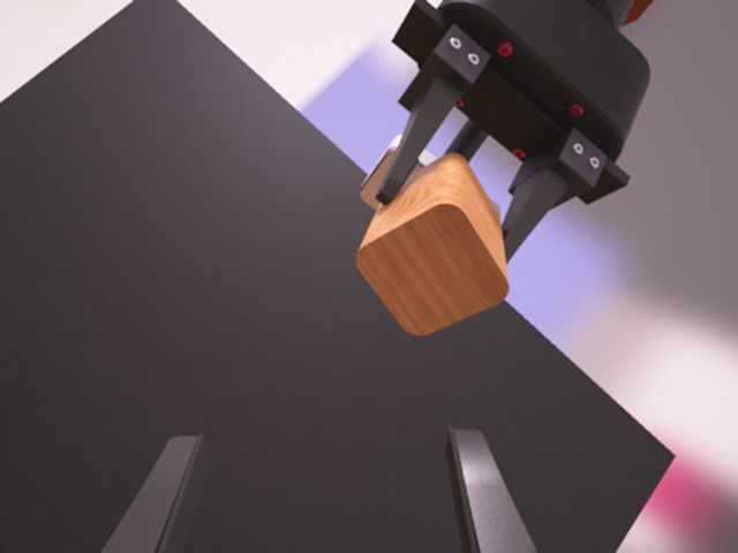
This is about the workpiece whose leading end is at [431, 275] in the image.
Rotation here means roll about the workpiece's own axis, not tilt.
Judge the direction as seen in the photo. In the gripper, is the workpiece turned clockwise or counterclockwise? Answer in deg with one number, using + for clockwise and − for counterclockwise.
19.0
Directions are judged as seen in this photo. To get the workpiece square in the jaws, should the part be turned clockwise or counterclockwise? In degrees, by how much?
Counterclockwise, 19.0°
